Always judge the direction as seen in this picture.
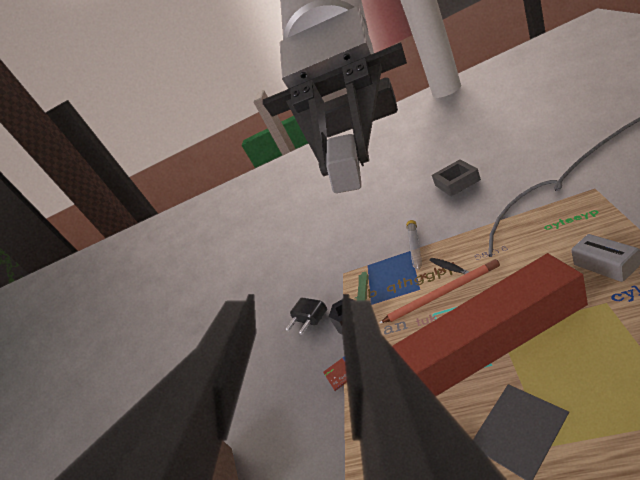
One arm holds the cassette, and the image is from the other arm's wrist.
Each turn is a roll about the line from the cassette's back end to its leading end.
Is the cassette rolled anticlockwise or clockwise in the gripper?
clockwise
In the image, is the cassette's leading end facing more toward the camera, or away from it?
toward
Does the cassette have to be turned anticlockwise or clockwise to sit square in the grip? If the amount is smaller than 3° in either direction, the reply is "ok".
anticlockwise
